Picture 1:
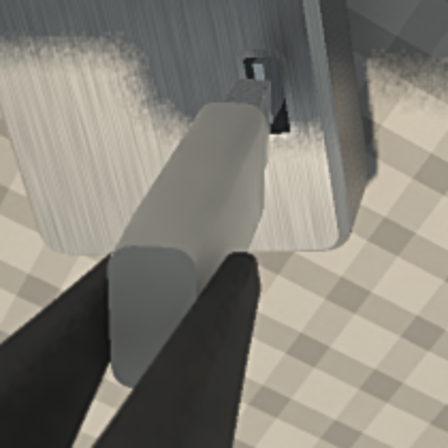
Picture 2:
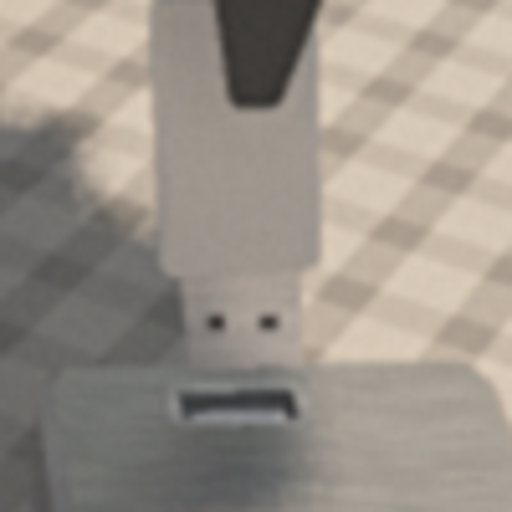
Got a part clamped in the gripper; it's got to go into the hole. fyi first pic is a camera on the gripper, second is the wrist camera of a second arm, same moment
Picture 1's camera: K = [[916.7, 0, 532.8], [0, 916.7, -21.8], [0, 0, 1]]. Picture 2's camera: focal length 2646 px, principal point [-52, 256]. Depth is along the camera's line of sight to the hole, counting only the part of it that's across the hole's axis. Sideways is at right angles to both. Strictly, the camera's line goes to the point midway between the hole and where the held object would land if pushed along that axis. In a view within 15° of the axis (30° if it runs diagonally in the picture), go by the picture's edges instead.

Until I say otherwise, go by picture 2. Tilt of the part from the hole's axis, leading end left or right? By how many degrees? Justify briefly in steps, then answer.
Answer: Leading end at [243, 358]
20 mm back along its center line: [238, 188]
If it were straight, that would be at [261, 197]
The difference has a component of 24.2 px left
At about 10.07 px/mm, that's 24.2 / 10.07 = 2.4 mm
Its rear end leans asin(2.4 / 20) = 7° that way, so its leading end points right
Answer: right, 7°
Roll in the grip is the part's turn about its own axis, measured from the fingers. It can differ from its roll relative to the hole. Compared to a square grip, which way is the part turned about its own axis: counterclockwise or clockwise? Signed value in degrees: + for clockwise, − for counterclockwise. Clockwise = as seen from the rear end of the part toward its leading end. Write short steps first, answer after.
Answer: Across its leading end, its midline runs from [185, 359] to [302, 356]
Square in the fingers, that would run from [186, 363] to [301, 353]
So it's rolled about 6° clockwise
Answer: +6
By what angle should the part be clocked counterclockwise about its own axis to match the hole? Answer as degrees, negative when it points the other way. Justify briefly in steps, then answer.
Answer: Across its leading end, its midline runs from [185, 359] to [302, 356]
Matched to the hole, that would run from [186, 364] to [301, 352]
So it's rolled about 8° clockwise
Answer: +8
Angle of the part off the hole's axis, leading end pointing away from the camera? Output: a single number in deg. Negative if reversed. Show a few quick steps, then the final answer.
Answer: Leading end at [243, 358]
20 mm back along its center line: [238, 188]
If it were straight, that would be at [261, 197]
The difference has a component of 8.2 px away from the camera
At about 5.43 px/mm, that's 8.2 / 5.43 = 1.5 mm
Its rear end leans asin(1.5 / 20) = 4° that way, so its leading end points toward the camera
Answer: -4
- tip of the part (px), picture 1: [253, 119]
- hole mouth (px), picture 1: [267, 96]
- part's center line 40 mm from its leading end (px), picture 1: [161, 303]
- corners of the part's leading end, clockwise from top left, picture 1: [237, 77], [271, 79], [269, 159], [236, 158]
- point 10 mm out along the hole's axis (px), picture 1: [245, 134]
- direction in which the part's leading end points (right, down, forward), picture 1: [-0.07, -0.29, 0.95]
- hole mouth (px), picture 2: [238, 405]
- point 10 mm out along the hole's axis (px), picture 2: [247, 328]
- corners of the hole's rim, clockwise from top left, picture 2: [176, 392], [293, 389], [301, 418], [182, 421]
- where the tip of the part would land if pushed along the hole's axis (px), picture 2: [238, 405]
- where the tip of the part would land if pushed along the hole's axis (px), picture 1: [267, 96]
